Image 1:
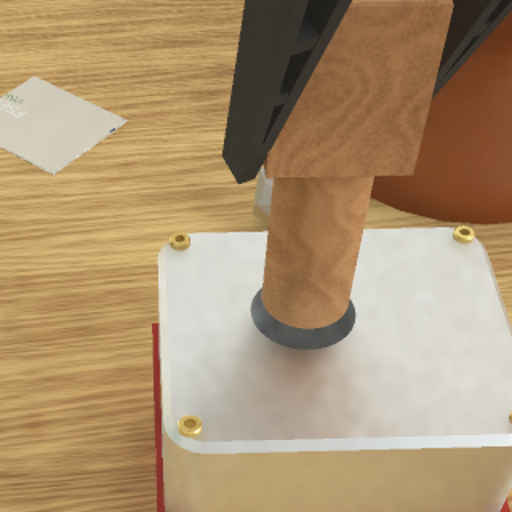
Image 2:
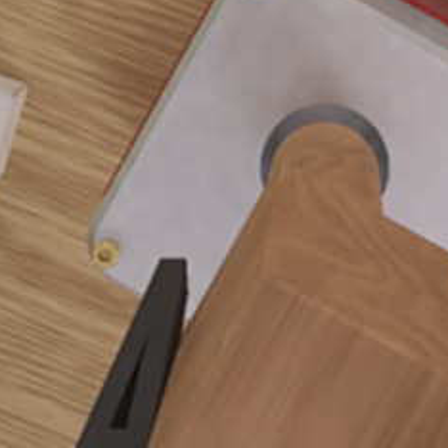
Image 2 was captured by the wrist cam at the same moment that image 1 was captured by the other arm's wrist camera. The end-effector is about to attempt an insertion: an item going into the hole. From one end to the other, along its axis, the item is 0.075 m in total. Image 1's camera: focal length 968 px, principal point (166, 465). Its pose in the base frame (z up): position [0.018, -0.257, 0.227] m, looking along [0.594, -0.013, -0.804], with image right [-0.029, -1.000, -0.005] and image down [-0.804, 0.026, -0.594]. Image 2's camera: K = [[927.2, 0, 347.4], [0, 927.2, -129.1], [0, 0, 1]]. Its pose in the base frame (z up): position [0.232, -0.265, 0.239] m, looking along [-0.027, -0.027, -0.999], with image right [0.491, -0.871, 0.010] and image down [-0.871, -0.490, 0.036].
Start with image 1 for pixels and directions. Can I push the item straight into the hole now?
Yes. It's lined up and straight, so push it straight in.
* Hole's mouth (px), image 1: (303, 311)
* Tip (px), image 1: (305, 297)
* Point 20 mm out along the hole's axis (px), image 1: (313, 243)
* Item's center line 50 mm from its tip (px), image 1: (335, 98)
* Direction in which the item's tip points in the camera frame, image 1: [0.01, 0.59, 0.80]
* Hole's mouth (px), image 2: (324, 167)
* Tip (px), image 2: (324, 176)
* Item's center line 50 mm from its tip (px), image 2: (318, 321)
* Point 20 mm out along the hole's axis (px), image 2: (323, 211)
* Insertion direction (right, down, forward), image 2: [-0.01, -0.04, 1.00]
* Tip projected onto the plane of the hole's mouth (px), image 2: (324, 167)
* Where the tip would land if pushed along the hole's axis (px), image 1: (303, 311)
